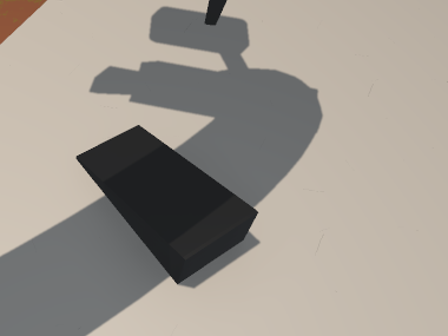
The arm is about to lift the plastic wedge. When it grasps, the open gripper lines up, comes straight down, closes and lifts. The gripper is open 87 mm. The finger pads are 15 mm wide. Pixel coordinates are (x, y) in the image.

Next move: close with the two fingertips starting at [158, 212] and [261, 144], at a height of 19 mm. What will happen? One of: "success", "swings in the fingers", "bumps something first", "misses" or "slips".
bumps something first
